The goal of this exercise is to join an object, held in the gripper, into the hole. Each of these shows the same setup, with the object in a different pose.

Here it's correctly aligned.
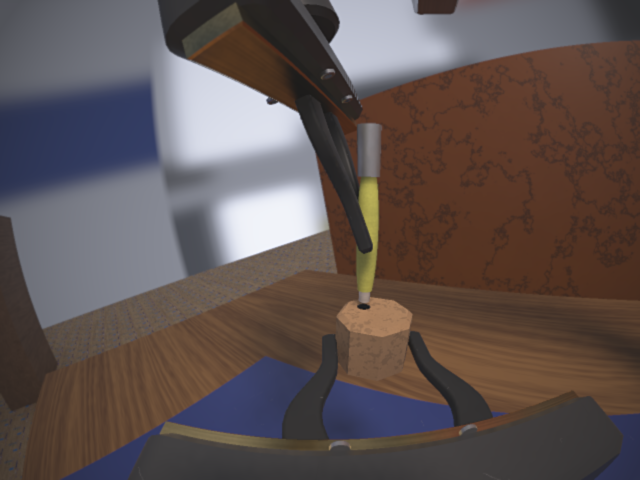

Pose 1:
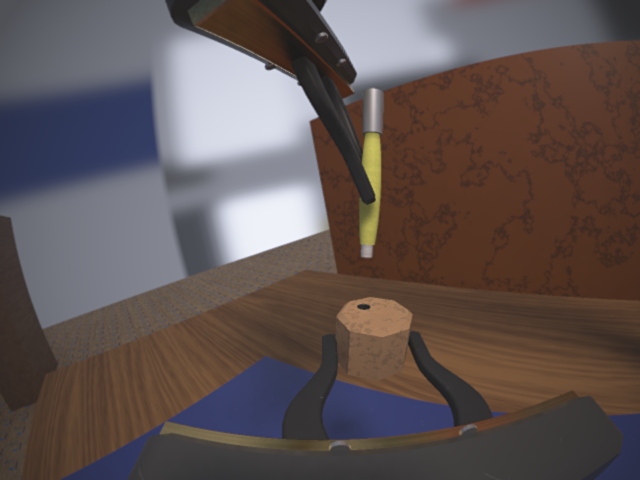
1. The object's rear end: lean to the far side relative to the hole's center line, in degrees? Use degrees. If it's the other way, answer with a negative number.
11

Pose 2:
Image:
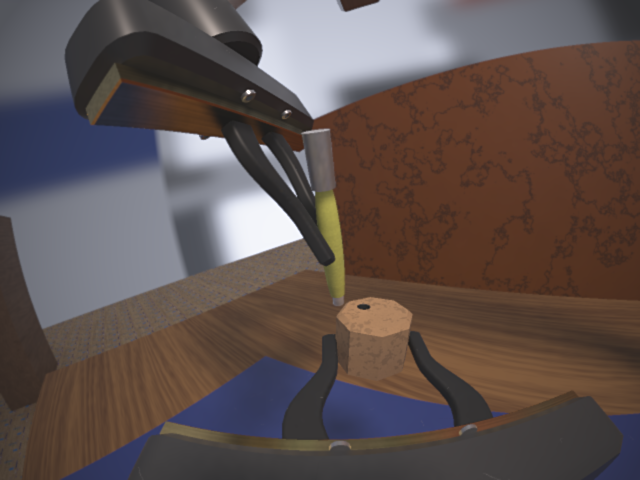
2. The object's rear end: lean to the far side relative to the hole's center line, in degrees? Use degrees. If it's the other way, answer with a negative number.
-14

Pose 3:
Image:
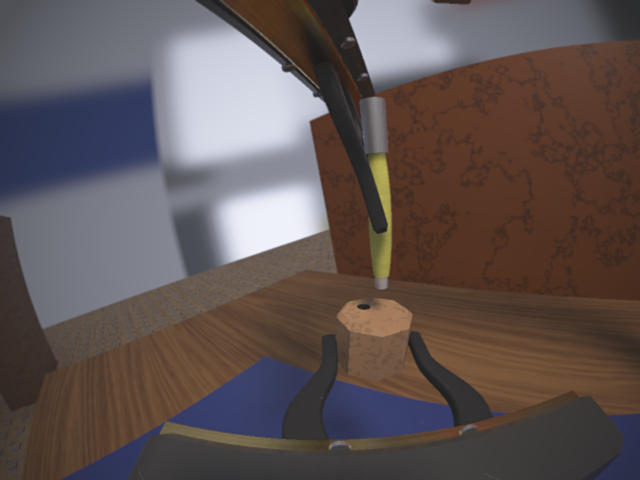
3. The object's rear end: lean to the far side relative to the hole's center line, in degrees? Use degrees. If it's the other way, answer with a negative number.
-1

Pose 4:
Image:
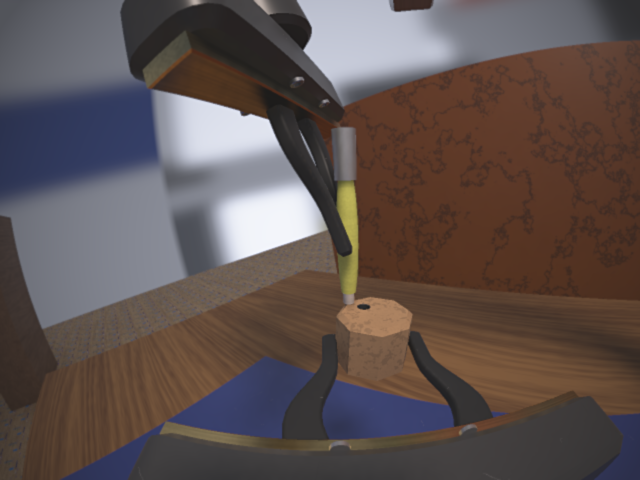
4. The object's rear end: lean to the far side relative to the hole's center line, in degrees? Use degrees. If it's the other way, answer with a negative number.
-1

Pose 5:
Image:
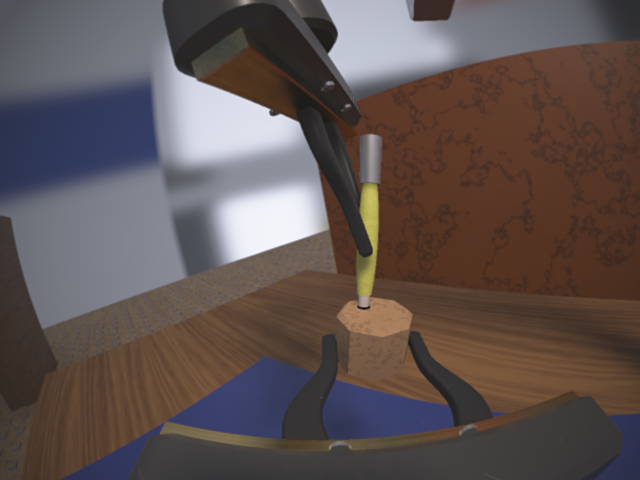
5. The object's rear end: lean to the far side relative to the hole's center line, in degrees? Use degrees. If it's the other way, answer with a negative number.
10

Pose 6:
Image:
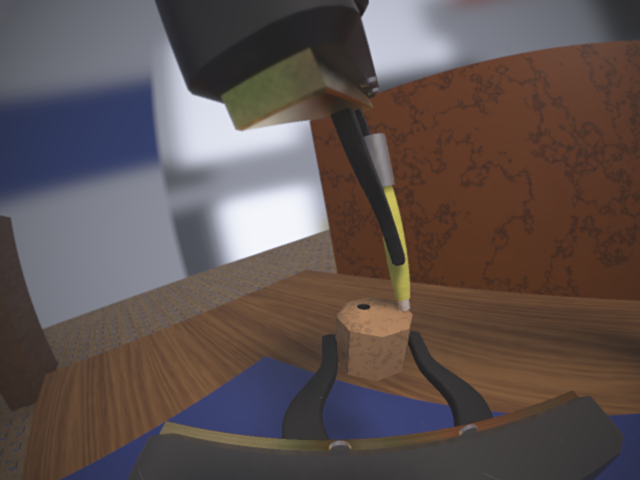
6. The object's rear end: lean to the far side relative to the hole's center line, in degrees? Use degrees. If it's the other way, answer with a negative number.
2

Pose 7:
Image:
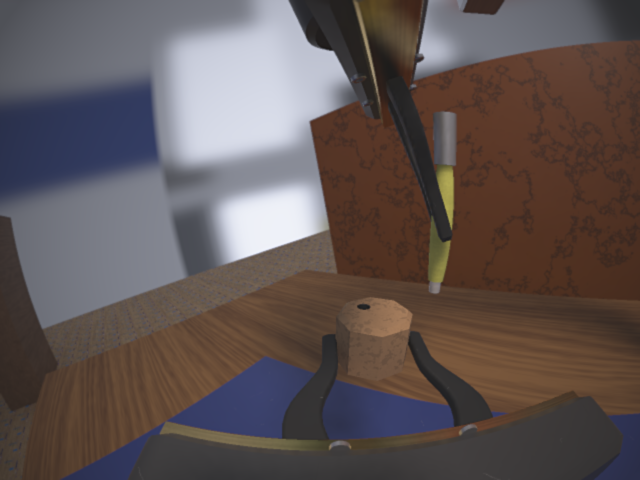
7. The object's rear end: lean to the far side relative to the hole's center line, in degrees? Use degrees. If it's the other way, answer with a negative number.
0
